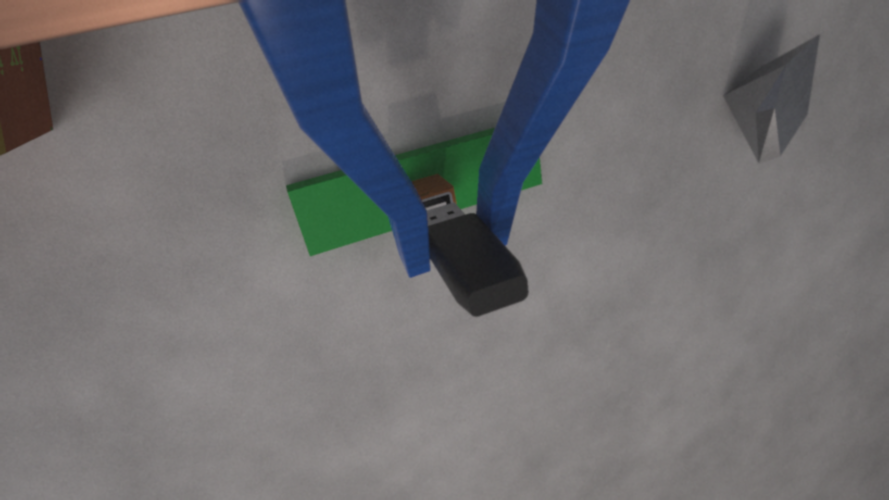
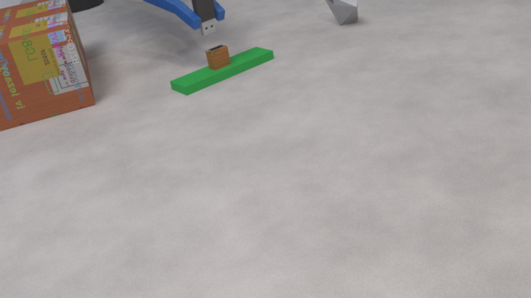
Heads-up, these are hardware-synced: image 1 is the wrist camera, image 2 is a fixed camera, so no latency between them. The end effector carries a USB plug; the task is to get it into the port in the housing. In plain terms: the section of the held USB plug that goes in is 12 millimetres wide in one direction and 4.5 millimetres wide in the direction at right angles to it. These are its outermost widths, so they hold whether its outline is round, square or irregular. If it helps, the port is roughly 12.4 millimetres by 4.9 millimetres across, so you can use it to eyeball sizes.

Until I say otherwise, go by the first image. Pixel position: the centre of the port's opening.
(432, 206)
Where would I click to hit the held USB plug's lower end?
(437, 214)
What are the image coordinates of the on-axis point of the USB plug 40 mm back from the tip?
(490, 285)
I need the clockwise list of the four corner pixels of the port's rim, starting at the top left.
(413, 204), (449, 193), (451, 207), (416, 218)
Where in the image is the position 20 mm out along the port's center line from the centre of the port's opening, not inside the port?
(454, 227)
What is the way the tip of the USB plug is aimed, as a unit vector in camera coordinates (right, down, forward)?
[-0.32, -0.47, 0.82]
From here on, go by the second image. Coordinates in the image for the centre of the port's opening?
(216, 48)
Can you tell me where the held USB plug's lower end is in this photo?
(208, 33)
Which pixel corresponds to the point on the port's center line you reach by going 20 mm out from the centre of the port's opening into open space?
(211, 24)
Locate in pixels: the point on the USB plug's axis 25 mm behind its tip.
(203, 3)
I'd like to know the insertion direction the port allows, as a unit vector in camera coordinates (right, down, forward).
[0.16, 0.87, 0.47]
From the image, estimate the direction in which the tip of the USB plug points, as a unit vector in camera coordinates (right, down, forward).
[0.12, 0.83, 0.55]
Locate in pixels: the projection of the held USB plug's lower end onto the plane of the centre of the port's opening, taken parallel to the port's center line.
(212, 48)
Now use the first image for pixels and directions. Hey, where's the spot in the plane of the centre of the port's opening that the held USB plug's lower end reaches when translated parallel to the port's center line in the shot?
(424, 201)
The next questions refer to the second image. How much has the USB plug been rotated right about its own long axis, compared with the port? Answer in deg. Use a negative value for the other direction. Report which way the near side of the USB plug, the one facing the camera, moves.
0.3
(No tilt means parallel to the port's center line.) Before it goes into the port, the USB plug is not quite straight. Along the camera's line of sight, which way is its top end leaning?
Toward the camera
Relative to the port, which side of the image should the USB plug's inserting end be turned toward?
Right
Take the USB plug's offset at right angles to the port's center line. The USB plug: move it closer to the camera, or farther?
Closer
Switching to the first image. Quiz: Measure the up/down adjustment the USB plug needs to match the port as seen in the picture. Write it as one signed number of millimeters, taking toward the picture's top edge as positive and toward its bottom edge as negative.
-2.0 mm
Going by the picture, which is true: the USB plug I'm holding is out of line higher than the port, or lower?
higher
